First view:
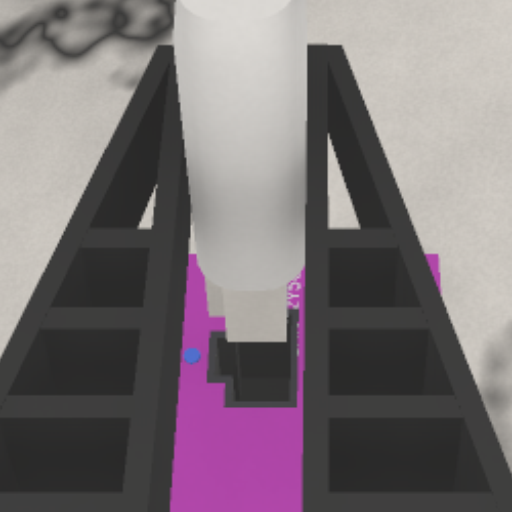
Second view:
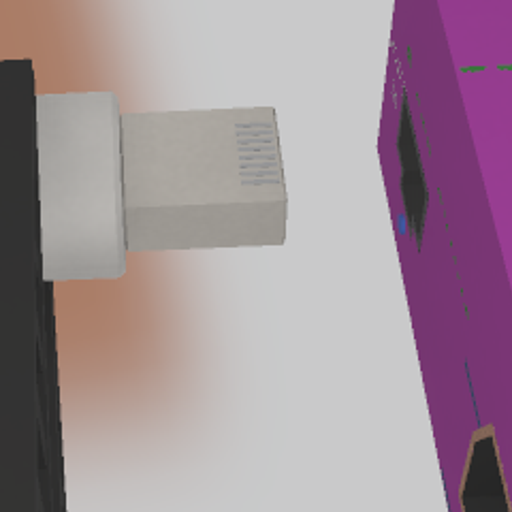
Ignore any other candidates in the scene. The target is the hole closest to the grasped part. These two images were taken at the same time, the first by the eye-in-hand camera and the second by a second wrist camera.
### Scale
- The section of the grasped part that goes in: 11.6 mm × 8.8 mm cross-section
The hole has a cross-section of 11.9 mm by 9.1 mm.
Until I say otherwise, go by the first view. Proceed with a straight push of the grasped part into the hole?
Yes. It's lined up and straight, so guide it straight in.
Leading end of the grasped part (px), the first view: (258, 298)
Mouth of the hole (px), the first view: (262, 356)
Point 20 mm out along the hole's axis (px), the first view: (256, 260)
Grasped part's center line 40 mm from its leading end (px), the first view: (244, 61)
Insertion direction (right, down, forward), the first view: [0.00, 0.70, 0.72]
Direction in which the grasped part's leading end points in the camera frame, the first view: [0.00, 0.70, 0.72]
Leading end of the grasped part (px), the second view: (280, 174)
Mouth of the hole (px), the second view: (411, 168)
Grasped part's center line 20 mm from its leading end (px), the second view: (69, 184)
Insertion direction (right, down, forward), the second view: [1.00, -0.05, -0.05]
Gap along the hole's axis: 12 mm
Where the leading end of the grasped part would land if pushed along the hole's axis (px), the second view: (411, 168)
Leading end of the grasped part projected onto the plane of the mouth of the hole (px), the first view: (261, 356)
